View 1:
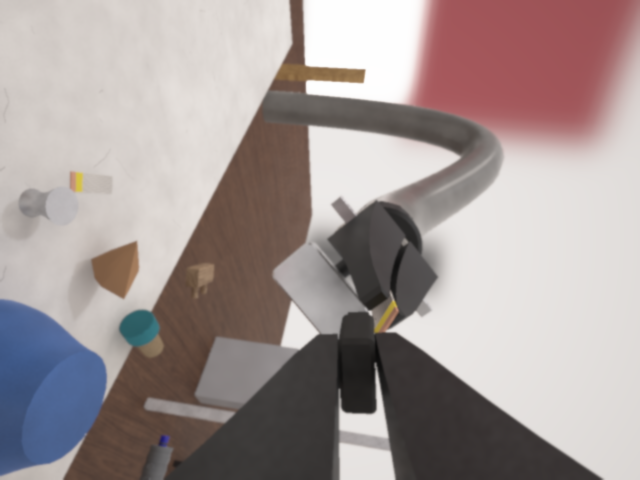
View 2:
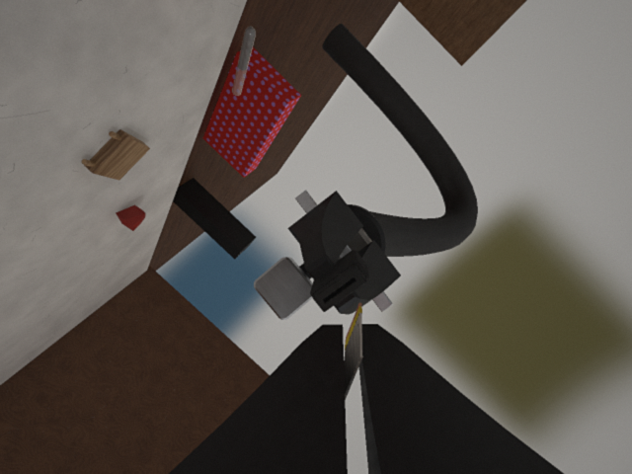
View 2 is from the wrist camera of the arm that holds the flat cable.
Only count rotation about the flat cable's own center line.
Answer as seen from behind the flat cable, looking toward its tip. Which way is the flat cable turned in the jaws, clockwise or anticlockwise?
Clockwise
